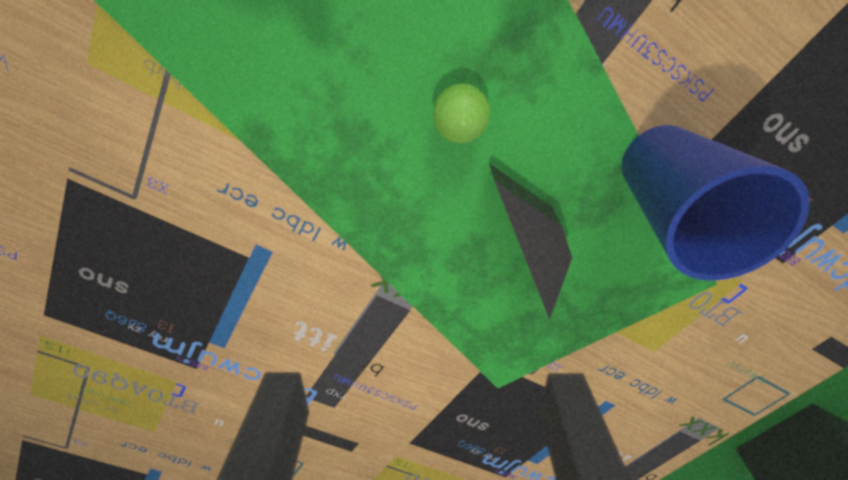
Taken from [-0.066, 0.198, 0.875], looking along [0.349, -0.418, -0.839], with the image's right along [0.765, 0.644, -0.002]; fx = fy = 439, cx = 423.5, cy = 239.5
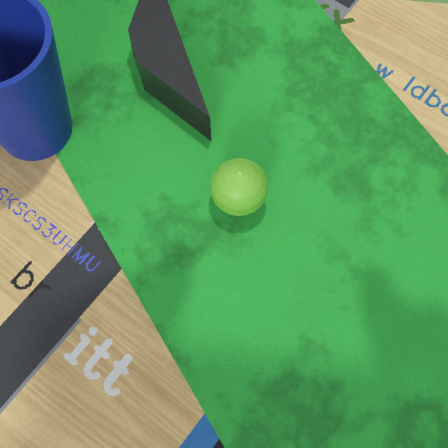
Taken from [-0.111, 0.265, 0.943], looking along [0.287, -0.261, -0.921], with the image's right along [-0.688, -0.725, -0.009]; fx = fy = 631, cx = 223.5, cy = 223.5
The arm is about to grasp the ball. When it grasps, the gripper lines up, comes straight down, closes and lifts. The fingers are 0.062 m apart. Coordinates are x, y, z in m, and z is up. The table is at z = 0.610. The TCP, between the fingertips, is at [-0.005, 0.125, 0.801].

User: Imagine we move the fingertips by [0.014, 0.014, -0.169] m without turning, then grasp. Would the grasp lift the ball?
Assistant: No
